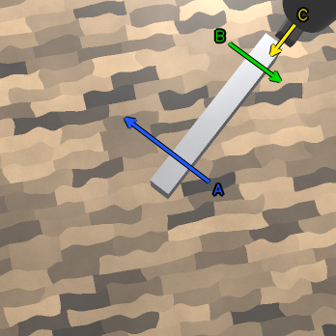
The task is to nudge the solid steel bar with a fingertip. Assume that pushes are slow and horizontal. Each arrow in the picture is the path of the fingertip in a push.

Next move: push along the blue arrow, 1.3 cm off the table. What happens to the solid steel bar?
It slides, and turns clockwise by about 45° (seen from above).
